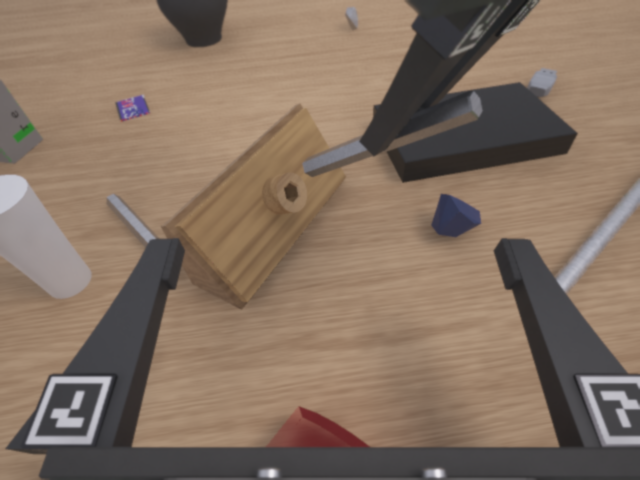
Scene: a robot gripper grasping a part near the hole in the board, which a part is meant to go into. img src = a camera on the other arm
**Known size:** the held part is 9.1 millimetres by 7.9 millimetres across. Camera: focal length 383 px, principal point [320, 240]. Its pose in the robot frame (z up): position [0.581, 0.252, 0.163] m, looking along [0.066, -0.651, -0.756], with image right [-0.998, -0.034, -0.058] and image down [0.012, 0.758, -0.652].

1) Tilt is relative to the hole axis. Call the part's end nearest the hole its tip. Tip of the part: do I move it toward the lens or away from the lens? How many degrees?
Toward the lens, 2°
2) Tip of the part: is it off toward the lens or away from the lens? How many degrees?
Away from the lens, 2°
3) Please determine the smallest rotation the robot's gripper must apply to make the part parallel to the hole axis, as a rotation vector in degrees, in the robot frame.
[-2, -4, 0]
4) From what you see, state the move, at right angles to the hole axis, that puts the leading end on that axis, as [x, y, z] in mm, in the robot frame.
[-6.0, 1.5, -9.7]
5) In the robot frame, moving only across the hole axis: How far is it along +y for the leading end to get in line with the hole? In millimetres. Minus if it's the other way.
1
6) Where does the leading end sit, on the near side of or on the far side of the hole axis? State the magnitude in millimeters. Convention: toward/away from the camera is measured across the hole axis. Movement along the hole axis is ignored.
Near side, 6 mm
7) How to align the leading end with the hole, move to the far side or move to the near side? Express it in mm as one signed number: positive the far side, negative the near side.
6
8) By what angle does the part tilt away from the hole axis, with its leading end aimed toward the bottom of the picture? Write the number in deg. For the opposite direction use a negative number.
4
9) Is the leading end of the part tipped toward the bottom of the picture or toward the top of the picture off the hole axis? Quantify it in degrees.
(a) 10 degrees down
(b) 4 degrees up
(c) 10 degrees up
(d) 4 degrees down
d
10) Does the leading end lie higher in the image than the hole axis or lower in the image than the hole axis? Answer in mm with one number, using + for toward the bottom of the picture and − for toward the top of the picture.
-9
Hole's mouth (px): [292, 192]
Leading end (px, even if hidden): [309, 167]
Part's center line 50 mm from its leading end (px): [401, 132]
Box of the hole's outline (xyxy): [285, 183, 299, 201]
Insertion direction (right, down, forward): [-0.71, 0.05, 0.71]
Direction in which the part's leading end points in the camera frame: [-0.67, 0.11, 0.74]
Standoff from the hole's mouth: 22 mm
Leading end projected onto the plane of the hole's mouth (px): [278, 175]
